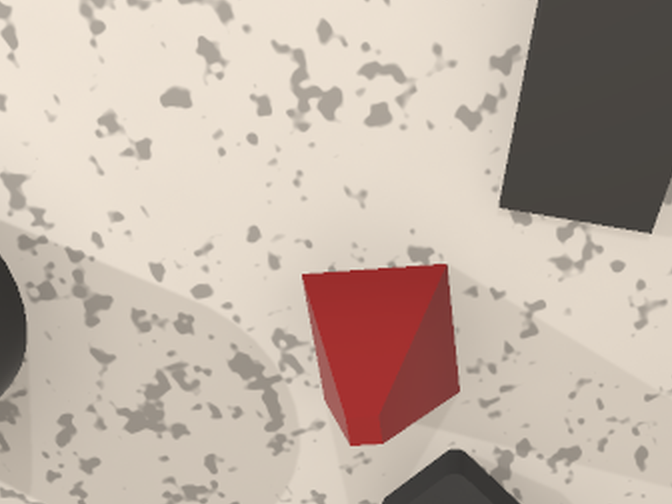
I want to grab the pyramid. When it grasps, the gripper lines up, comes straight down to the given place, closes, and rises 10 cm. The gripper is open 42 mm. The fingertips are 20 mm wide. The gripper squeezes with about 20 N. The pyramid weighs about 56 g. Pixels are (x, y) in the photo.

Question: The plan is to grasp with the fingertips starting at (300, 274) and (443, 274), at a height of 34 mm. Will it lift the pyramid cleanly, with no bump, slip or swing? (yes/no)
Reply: no
